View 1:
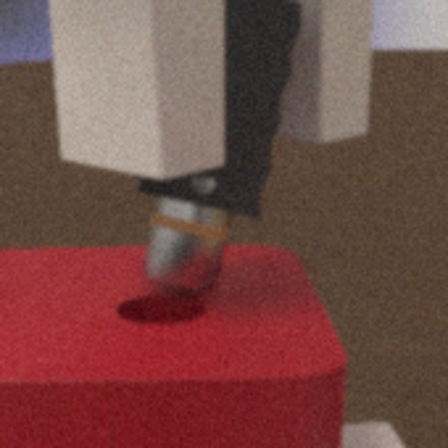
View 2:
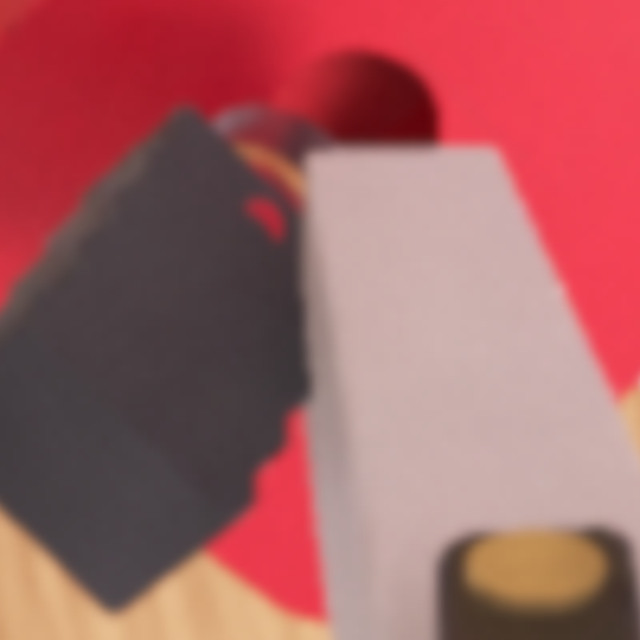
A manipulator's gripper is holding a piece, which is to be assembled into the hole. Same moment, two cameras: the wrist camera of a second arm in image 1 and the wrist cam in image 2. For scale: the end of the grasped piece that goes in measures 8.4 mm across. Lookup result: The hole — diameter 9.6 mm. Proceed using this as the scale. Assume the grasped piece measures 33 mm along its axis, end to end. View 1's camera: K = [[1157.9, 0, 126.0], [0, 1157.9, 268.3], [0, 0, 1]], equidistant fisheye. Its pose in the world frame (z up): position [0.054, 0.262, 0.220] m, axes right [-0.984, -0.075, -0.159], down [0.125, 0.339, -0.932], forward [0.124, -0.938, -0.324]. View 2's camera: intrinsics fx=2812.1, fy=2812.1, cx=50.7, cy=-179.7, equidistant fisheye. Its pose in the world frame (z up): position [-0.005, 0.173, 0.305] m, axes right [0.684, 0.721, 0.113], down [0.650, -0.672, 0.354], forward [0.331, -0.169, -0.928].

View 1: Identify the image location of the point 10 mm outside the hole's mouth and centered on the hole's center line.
(160, 217)
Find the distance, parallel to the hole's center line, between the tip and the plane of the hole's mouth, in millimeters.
1.4 mm
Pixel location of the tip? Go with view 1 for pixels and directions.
(177, 283)
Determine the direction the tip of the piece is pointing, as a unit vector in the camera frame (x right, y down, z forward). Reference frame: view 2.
[0.33, -0.28, 0.90]
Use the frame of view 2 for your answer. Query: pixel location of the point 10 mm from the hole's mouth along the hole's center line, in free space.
(369, 211)
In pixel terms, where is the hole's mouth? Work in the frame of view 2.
(353, 132)
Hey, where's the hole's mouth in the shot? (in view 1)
(161, 309)
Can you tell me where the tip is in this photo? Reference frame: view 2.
(271, 176)
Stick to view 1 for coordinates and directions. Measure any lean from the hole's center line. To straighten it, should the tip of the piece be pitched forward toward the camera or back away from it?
The tip should be pitched back away from the camera.
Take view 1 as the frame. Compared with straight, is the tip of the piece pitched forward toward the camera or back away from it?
The tip is pitched forward toward the camera.
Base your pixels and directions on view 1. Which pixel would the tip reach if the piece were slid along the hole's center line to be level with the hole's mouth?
(178, 296)
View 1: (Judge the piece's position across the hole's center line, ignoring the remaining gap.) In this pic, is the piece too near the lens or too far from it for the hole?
Too far
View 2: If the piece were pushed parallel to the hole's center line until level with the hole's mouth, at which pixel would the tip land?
(270, 165)
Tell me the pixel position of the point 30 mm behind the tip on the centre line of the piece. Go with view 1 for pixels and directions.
(236, 16)
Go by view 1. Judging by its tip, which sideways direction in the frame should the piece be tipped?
Right
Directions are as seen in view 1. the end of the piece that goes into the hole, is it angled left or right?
left
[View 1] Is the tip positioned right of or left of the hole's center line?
right
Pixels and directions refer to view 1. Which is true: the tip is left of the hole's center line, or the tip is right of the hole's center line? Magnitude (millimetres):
right, 1.8 mm
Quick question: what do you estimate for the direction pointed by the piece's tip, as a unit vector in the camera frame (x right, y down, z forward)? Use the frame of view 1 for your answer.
[-0.21, 0.97, 0.07]
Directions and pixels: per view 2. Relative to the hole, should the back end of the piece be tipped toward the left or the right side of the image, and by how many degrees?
Toward the right side, 18 degrees
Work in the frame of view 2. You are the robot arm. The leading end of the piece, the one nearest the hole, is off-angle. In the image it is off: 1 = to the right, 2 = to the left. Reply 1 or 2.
1
